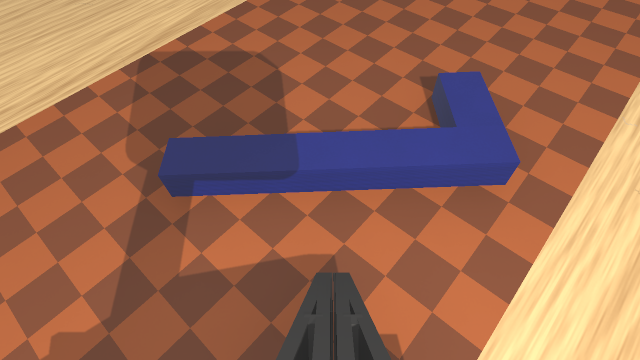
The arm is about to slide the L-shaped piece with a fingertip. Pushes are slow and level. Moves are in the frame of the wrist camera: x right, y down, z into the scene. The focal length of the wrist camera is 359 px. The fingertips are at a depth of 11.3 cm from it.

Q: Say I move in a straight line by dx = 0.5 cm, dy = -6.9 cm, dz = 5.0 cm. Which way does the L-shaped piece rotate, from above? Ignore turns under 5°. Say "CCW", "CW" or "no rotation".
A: CW
